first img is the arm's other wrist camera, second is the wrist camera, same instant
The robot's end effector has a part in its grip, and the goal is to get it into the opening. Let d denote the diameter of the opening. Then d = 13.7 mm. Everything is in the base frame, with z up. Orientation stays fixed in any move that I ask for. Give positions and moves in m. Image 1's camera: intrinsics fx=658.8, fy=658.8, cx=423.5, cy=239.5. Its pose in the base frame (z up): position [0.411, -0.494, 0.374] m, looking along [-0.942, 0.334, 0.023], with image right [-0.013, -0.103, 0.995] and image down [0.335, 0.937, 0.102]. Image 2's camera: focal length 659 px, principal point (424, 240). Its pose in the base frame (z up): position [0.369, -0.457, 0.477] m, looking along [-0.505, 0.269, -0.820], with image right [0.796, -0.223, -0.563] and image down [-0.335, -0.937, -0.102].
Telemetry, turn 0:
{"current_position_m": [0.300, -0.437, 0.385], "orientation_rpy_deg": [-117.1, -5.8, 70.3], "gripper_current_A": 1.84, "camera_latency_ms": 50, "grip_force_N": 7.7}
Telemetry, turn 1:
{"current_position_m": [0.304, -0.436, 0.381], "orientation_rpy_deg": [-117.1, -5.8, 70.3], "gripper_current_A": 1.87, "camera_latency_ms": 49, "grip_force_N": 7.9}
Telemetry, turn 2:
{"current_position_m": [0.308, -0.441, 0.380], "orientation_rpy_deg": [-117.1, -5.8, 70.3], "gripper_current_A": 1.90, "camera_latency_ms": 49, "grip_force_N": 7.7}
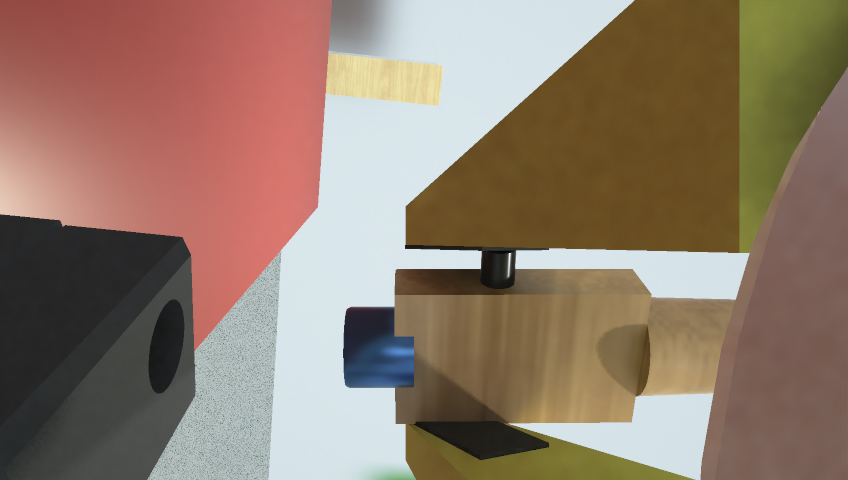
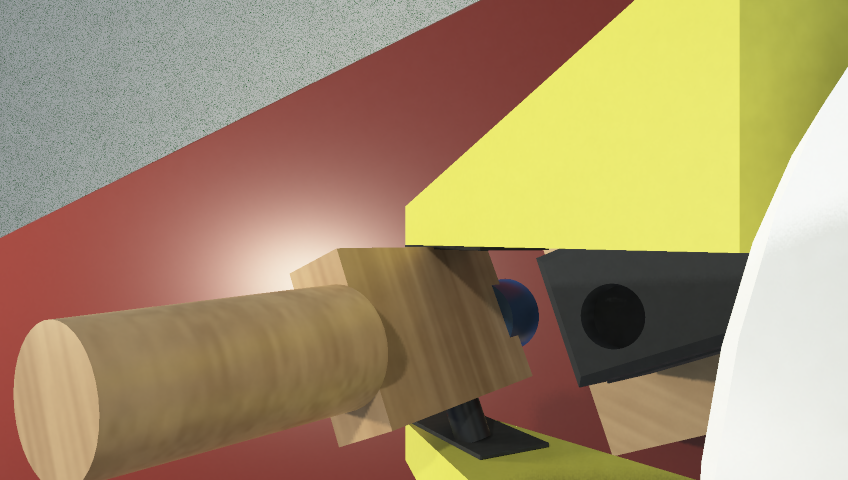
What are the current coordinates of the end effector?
[0.308, -0.441, 0.380]
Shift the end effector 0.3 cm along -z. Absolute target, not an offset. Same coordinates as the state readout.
[0.308, -0.441, 0.377]
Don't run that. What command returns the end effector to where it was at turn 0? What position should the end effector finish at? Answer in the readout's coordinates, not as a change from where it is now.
[0.300, -0.437, 0.385]
